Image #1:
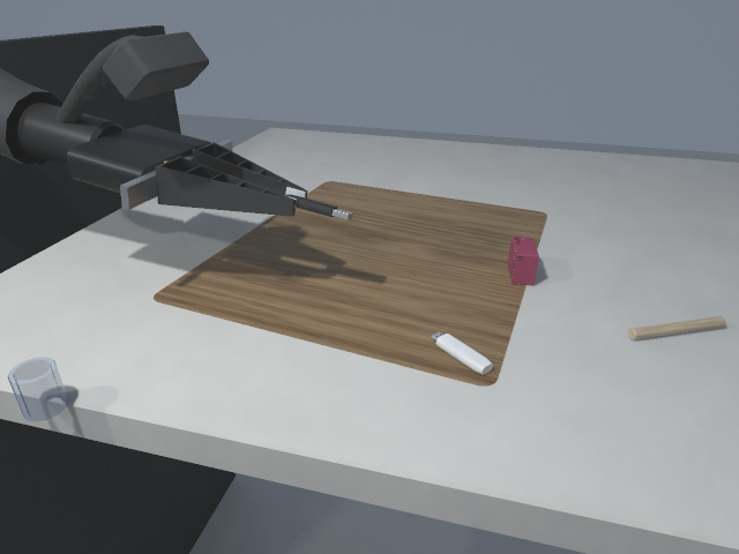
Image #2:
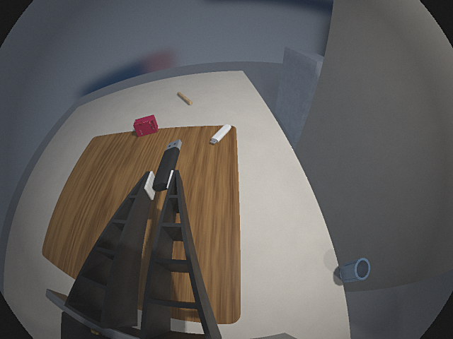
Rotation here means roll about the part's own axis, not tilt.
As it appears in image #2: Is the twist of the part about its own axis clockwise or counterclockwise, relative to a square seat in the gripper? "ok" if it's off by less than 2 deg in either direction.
Counterclockwise
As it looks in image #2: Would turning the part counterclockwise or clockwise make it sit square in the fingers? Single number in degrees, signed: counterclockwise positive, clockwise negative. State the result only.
-19
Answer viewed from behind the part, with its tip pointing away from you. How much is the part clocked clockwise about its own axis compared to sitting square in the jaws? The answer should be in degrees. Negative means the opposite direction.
-19
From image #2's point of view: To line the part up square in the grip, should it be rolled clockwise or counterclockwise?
Clockwise
